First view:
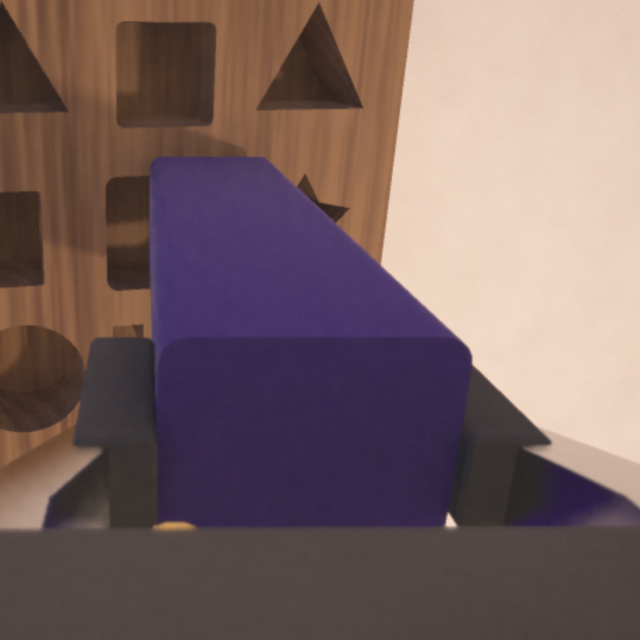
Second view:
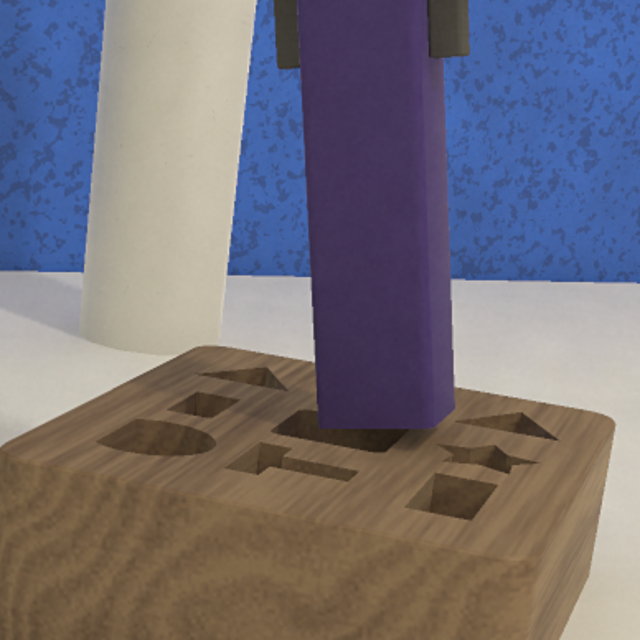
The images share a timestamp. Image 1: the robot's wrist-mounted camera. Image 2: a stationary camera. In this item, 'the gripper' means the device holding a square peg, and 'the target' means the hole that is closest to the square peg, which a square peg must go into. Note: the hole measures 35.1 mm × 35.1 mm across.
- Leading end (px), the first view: (209, 216)
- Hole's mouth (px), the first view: (164, 233)
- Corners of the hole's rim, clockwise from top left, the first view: (105, 177), (222, 173), (218, 284), (107, 291)
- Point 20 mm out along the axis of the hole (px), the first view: (179, 253)
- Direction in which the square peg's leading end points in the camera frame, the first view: [-0.01, -0.32, 0.95]
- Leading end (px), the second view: (387, 417)
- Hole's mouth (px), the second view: (340, 430)
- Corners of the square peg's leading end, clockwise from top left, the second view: (315, 428), (346, 407), (457, 407), (432, 428)
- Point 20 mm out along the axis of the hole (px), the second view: (349, 365)
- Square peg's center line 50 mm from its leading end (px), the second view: (380, 249)
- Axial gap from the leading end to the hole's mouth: 0.49 cm
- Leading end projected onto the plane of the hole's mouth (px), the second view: (385, 433)
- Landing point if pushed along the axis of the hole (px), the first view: (204, 212)

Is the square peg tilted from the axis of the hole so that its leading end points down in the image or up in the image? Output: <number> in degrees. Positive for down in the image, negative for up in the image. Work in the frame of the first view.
1.3

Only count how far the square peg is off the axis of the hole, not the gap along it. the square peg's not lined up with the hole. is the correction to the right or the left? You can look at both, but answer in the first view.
to the left

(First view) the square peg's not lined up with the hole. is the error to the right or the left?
to the right

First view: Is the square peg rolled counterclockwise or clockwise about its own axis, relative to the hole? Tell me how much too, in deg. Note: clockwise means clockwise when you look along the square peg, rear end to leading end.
0.0°

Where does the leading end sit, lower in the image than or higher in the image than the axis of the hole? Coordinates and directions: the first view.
Higher

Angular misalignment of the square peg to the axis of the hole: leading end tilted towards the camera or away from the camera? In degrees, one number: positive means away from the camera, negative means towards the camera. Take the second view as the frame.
-3.6

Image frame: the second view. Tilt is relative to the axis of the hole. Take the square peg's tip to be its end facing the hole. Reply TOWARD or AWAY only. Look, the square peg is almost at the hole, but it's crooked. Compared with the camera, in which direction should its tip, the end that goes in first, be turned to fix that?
AWAY

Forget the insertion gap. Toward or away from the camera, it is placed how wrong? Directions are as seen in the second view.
Too far away from the camera

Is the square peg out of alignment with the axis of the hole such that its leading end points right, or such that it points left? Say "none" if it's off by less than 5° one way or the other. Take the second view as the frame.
Right

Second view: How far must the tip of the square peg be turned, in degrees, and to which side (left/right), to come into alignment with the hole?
10.0 degrees, left
